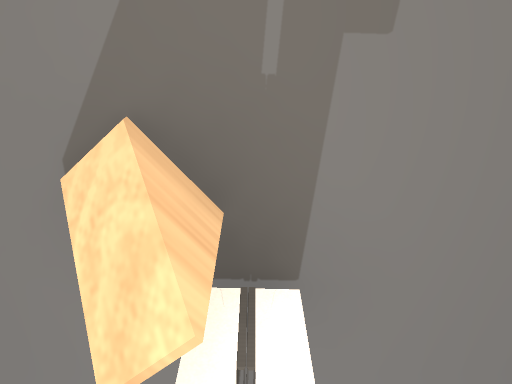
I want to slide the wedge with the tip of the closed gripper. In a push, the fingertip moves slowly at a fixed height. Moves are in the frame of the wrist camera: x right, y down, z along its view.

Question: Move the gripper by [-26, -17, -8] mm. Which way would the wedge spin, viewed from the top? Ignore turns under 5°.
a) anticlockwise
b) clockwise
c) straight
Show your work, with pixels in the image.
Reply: The push goes from [247, 308] to [159, 260].
In the image, it goes mostly left.
The center of mass is at [144, 238]. Projected to the push's height, it's at [153, 221].
The push's line passes below the center of mass.
Pushing left, below the center of mass, turns it clockwise.
Answer: b

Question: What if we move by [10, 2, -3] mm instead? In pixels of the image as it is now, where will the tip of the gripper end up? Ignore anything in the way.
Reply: [279, 317]

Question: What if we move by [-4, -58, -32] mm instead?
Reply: [225, 99]

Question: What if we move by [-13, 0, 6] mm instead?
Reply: [210, 302]
